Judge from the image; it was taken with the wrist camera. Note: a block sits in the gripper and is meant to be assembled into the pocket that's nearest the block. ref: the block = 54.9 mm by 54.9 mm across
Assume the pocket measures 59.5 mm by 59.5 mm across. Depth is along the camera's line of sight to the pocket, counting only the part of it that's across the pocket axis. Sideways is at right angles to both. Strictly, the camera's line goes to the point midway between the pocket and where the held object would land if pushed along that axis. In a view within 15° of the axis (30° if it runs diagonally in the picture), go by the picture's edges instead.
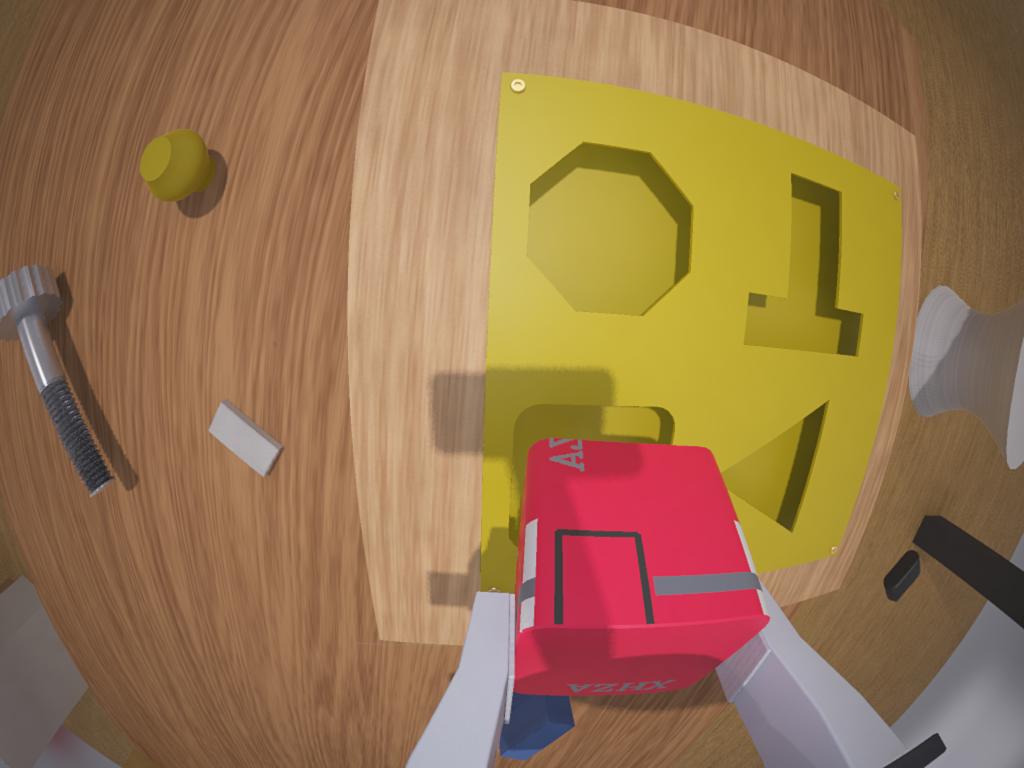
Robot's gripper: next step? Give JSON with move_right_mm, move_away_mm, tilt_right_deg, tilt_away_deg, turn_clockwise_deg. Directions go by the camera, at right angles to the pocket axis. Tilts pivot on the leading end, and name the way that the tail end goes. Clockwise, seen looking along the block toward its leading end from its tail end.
{"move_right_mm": -1.6, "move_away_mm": 3.4, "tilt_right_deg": 16, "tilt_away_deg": -15, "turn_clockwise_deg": 0}
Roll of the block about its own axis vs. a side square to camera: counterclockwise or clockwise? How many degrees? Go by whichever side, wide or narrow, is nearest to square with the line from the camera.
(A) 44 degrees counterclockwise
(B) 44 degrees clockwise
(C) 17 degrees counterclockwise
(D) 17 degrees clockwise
D
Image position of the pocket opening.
(592, 483)
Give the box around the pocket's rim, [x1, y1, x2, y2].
[507, 403, 678, 550]
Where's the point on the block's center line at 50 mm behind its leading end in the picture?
(625, 658)
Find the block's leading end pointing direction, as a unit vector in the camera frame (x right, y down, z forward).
[0.06, -0.56, 0.83]
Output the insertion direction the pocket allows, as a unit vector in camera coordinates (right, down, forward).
[-0.07, -0.24, 0.97]
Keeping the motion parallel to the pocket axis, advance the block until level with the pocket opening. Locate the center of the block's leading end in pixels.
(592, 474)
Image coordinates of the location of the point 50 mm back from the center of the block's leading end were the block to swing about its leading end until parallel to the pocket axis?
(669, 615)
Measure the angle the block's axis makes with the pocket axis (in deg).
22 degrees
